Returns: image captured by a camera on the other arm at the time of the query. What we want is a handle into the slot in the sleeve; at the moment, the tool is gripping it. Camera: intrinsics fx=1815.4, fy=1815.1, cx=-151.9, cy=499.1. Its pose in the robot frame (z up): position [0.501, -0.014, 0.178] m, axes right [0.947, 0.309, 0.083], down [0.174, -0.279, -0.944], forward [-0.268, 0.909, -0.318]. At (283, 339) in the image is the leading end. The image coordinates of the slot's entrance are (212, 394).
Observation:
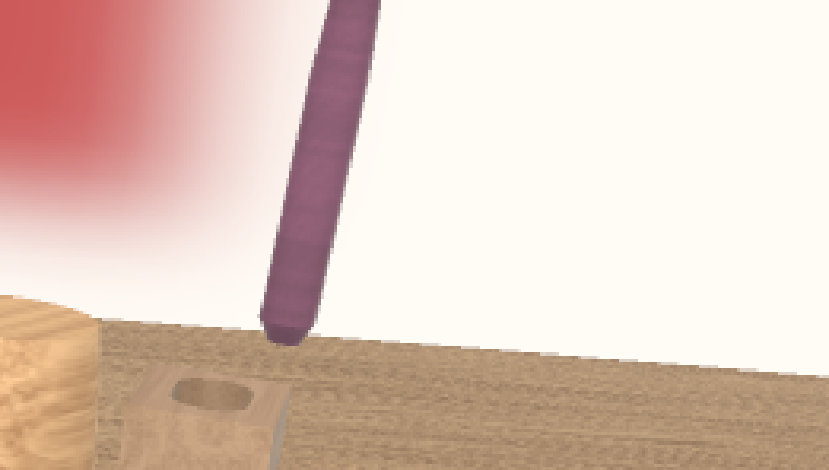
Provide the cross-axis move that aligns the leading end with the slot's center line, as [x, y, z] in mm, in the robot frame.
[-7.3, -39.0, 0.0]
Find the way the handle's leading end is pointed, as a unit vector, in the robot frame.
[-0.05, 0.00, -1.00]
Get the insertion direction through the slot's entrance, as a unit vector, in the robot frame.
[0.00, 0.00, -1.00]
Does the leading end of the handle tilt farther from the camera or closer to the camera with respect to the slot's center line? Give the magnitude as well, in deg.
0°
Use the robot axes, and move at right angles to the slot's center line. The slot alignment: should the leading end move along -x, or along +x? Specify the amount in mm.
-x, 7.3 mm
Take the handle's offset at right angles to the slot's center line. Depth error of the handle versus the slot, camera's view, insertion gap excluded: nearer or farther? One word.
farther
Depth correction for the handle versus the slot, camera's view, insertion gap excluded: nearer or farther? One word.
nearer
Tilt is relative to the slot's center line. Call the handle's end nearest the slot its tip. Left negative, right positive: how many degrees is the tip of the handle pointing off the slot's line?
-3°
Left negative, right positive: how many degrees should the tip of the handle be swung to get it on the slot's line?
3°
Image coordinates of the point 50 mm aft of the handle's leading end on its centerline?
(345, 49)
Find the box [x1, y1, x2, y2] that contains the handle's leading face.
[266, 332, 300, 346]
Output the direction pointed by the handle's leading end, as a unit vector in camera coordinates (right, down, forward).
[-0.13, 0.94, 0.33]
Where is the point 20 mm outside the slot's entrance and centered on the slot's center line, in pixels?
(231, 269)
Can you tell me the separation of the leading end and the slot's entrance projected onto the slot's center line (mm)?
2.1 mm
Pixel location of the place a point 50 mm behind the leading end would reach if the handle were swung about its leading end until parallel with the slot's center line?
(331, 47)
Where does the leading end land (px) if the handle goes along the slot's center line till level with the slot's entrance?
(281, 350)
